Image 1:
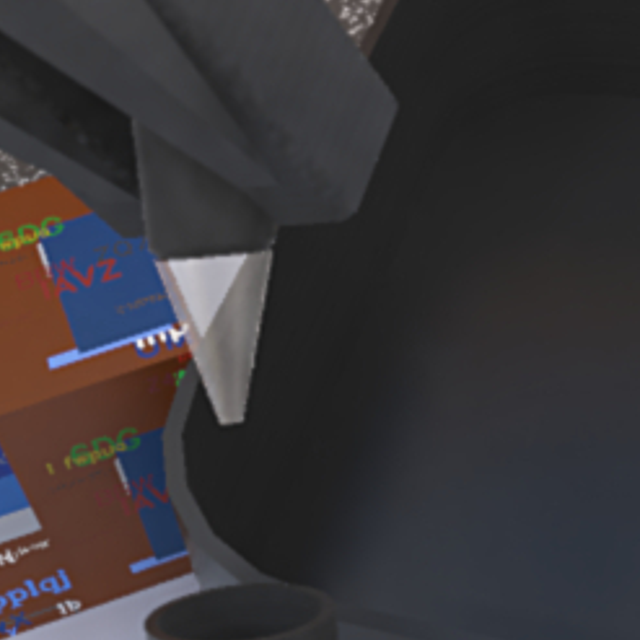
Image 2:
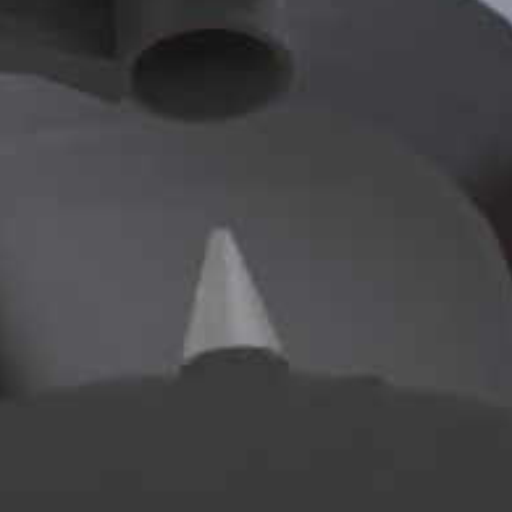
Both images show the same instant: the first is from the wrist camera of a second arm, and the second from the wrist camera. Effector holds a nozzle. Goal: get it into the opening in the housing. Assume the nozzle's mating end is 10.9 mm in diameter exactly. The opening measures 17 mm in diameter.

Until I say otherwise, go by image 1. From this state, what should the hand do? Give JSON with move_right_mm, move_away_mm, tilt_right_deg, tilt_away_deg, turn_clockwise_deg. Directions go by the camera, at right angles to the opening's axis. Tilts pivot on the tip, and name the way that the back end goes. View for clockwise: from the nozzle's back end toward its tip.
{"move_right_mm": -1.2, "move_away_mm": -1.0, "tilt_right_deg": 0, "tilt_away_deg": 0, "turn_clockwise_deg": 0}
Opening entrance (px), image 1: (239, 612)
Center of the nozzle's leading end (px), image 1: (231, 421)
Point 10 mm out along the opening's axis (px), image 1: (229, 517)
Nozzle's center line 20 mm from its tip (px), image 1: (207, 200)
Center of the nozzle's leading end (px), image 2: (221, 234)
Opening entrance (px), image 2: (206, 75)
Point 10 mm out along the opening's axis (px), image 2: (213, 152)
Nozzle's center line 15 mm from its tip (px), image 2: (233, 363)
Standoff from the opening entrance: 19.2 mm
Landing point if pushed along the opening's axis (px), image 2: (207, 84)
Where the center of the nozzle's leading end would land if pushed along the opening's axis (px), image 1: (251, 608)
